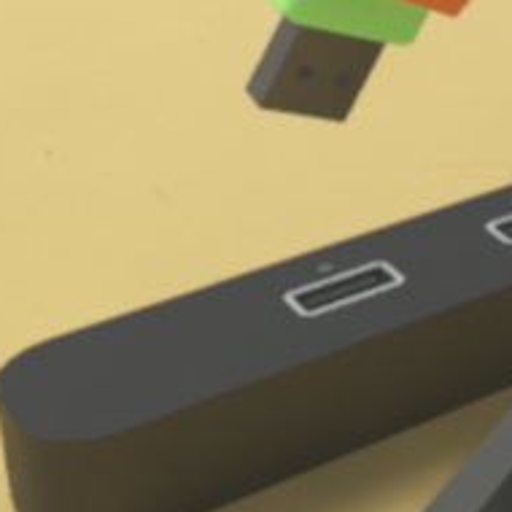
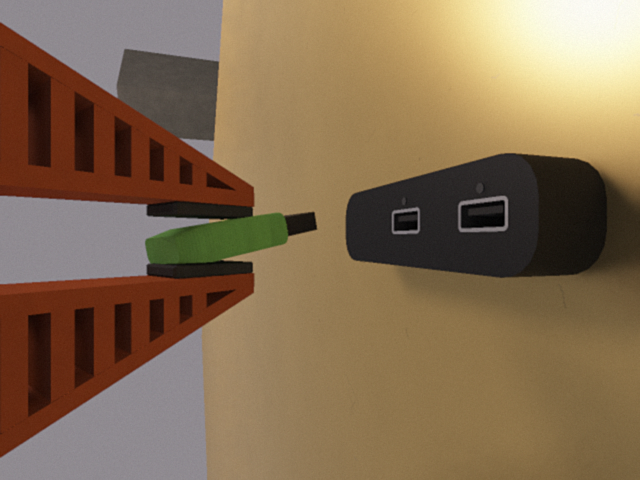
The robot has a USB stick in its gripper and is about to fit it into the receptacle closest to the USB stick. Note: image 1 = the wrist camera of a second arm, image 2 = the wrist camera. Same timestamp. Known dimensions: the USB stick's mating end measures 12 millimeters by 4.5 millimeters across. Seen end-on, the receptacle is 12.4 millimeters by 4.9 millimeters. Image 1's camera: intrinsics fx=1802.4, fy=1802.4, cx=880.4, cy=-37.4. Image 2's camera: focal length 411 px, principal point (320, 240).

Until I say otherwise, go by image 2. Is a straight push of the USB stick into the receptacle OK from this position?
No. Swing the USB stick's tail end 9° toward the top of the picture and 27° away from the viewer, pivoting on its tip. Shift the USB stick 0.6 mm toward the top of the picture and 4.9 mm toward the viewer. Then push it straight in.
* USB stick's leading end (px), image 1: (294, 107)
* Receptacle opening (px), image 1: (344, 288)
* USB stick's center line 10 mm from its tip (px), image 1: (332, 35)
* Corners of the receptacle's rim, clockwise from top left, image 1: (289, 296), (380, 264), (399, 280), (307, 313)
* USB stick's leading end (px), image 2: (299, 222)
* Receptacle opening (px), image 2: (405, 221)
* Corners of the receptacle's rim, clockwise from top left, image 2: (393, 213), (418, 210), (418, 230), (393, 231)
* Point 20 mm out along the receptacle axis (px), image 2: (333, 220)
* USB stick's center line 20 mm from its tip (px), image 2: (233, 235)
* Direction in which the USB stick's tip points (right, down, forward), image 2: [0.69, -0.18, 0.70]
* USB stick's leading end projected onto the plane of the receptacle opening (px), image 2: (395, 223)
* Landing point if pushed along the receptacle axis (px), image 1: (309, 302)
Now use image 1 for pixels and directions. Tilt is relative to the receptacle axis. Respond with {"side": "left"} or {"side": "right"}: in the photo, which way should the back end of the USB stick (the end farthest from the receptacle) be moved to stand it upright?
{"side": "left"}
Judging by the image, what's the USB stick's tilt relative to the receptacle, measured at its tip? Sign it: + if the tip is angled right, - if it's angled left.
-29°
